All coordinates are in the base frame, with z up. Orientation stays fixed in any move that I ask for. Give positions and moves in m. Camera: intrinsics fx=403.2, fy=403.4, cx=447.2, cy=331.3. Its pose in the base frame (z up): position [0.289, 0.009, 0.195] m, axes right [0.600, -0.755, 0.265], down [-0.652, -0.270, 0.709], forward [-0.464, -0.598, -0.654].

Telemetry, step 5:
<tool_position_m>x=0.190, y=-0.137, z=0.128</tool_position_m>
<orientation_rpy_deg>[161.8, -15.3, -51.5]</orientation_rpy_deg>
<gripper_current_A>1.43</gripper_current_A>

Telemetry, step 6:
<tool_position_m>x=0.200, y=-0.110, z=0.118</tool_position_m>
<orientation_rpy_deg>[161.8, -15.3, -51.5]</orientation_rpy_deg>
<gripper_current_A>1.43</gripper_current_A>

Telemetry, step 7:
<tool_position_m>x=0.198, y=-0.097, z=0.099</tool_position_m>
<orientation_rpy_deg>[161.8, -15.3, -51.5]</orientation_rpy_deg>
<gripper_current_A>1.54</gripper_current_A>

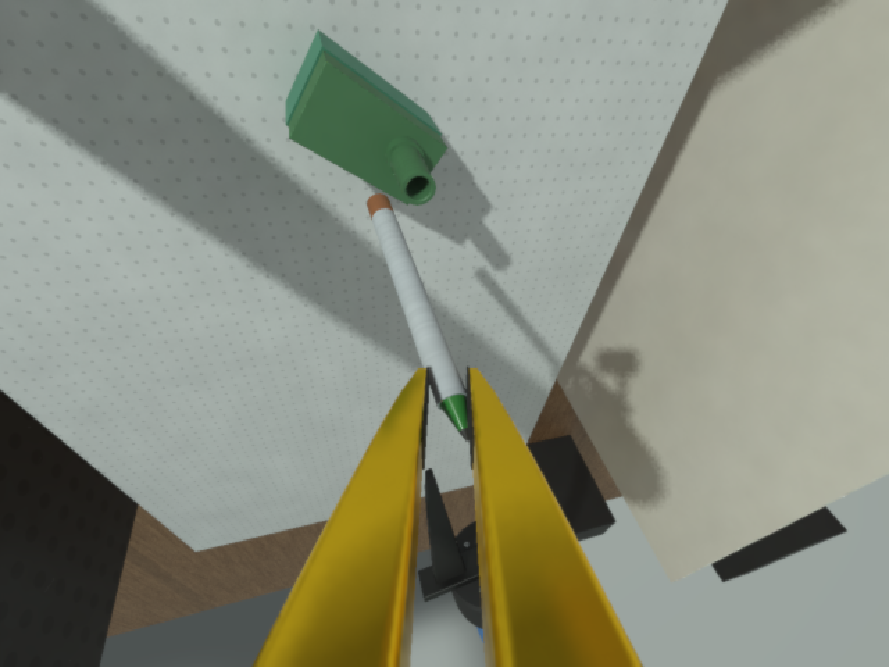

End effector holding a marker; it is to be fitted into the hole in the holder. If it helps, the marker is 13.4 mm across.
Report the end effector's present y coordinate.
-0.097 m

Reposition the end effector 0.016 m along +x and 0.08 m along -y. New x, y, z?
x=0.214, y=-0.177, z=0.099

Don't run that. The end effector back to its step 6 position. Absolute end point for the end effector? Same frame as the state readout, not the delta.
x=0.200, y=-0.110, z=0.118

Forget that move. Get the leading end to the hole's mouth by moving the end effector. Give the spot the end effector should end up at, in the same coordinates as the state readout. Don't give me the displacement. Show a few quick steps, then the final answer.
Now at x=0.198, y=-0.097, z=0.099
Move by x=0.019, y=-0.017, z=-0.001
x: 0.198 + 0.019 = 0.217
y: -0.097 - 0.017 = -0.114
z: 0.099 - 0.001 = 0.098
Final answer: x=0.217, y=-0.114, z=0.098
